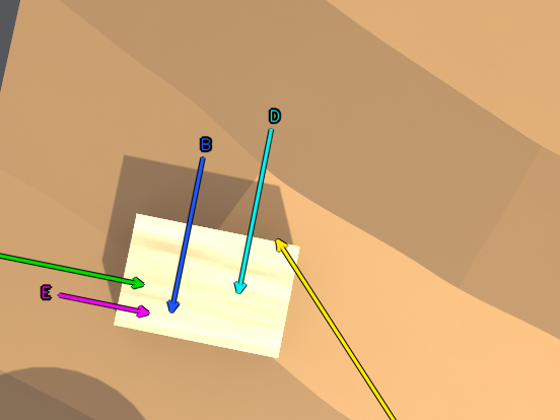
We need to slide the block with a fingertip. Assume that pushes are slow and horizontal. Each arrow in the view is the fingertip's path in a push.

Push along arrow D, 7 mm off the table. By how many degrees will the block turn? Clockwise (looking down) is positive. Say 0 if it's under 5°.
28
